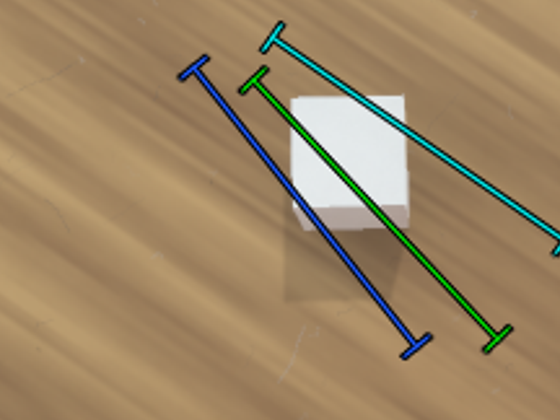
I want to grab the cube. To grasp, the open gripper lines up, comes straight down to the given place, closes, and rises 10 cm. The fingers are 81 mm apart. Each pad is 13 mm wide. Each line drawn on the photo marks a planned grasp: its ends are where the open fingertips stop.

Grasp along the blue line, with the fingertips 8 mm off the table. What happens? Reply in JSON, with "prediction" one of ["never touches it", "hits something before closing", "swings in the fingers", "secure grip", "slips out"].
{"prediction": "slips out"}
